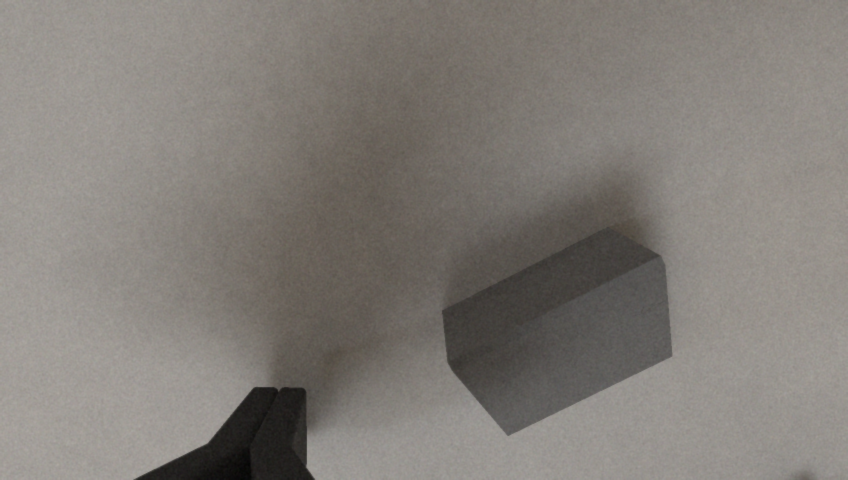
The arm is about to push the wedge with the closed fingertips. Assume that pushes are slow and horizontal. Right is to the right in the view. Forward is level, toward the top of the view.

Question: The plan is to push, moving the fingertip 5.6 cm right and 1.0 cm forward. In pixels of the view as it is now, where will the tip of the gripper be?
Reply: (518, 386)

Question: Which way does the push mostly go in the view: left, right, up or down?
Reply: right

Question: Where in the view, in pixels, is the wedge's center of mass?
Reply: (557, 329)

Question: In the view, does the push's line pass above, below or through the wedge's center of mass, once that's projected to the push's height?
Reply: Below it

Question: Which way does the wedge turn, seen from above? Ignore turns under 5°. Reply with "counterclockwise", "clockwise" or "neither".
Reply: counterclockwise

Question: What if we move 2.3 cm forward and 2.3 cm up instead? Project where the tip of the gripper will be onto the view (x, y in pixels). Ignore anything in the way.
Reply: (250, 367)

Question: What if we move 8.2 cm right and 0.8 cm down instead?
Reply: (618, 411)
